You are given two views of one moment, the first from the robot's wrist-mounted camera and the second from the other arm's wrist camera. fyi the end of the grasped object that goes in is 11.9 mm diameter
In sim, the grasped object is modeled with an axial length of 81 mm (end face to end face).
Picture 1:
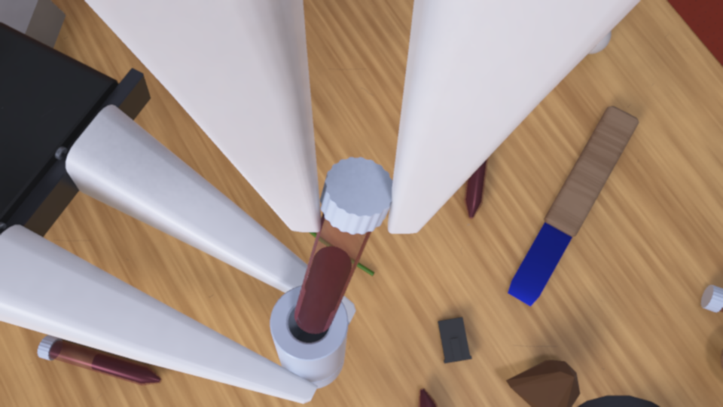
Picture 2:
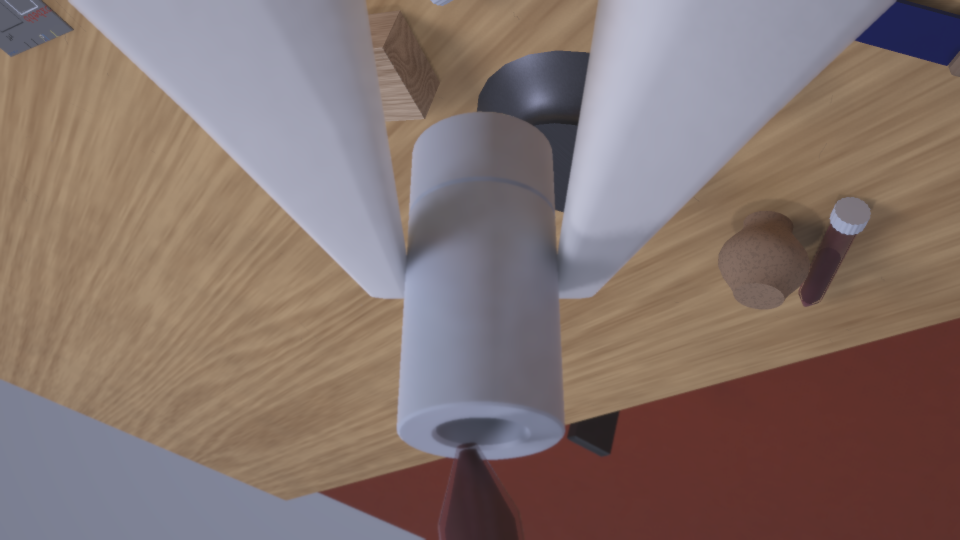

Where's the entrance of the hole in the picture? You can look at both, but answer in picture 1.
(309, 321)

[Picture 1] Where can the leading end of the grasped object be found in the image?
(309, 327)

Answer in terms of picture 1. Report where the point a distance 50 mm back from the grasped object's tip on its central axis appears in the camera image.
(335, 254)

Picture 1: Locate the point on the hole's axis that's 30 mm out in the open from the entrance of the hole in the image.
(306, 292)

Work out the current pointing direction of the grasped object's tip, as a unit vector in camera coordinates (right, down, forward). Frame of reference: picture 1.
[-0.20, 0.52, 0.83]

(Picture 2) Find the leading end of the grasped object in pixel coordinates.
(466, 445)

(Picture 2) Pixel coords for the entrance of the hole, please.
(480, 434)

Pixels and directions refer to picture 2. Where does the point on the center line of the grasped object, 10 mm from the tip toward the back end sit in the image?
(478, 513)

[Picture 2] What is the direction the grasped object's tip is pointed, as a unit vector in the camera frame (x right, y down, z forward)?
[-0.17, -0.89, 0.42]

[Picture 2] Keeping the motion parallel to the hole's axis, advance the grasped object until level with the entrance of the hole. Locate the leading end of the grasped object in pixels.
(467, 437)

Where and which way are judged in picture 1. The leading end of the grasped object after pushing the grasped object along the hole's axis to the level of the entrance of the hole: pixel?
(309, 328)

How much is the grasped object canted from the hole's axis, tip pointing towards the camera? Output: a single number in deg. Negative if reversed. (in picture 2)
5

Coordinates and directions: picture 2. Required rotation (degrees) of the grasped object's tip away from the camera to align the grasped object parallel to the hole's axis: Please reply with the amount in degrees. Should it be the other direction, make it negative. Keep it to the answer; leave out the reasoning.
5

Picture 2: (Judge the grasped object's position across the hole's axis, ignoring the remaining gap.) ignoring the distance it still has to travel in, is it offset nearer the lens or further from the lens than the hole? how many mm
further from the lens, 1.2 mm

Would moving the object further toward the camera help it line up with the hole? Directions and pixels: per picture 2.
Yes

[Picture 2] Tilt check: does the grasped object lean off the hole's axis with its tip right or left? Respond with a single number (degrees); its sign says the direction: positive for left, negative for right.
10

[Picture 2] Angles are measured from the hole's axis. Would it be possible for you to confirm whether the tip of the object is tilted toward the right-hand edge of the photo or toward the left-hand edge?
It is tilted toward the left-hand edge.
